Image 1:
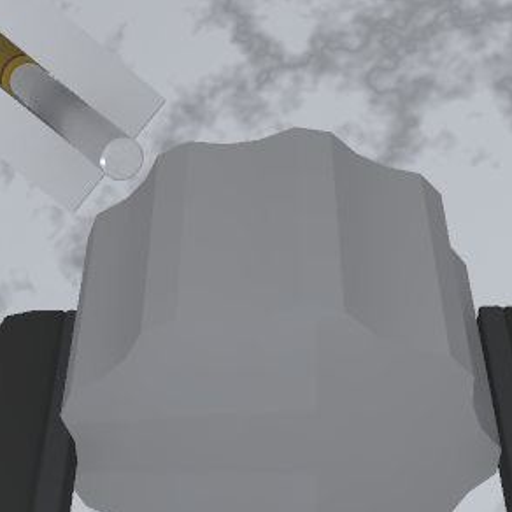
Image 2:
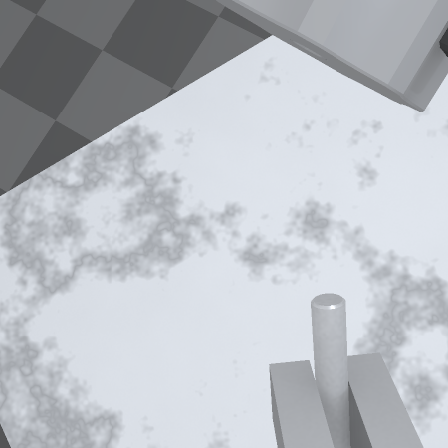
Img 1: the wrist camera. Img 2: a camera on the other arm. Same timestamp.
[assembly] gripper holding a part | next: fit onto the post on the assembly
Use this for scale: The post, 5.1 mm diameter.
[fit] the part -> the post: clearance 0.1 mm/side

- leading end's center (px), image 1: (273, 272)
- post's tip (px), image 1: (123, 160)
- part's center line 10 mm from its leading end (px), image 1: (274, 359)
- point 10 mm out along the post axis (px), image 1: (156, 187)
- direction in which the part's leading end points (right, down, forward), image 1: [0.06, -0.63, 0.77]
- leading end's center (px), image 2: (308, 49)
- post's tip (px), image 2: (328, 299)
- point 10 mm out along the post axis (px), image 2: (325, 234)
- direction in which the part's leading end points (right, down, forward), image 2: [-0.46, 0.82, 0.33]
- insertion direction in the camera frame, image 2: [0.10, 0.93, 0.35]
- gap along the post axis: 34.6 mm
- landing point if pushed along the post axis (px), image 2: (321, 296)
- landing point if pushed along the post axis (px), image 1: (134, 159)

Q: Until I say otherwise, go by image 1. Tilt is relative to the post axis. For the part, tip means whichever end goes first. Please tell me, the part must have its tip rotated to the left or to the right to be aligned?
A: To the left.

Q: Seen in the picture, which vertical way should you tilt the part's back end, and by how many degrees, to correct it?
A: Up, 22°

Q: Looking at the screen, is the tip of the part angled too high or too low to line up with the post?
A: Too high

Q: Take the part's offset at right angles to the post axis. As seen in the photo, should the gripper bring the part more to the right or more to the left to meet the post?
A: It should bring it more to the left.

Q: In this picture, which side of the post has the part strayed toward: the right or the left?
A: It has strayed toward the right.

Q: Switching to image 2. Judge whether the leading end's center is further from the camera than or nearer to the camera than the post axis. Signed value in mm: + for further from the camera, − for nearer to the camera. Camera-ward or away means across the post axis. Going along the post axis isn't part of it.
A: 0.9

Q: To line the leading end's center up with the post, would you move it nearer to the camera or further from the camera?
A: nearer
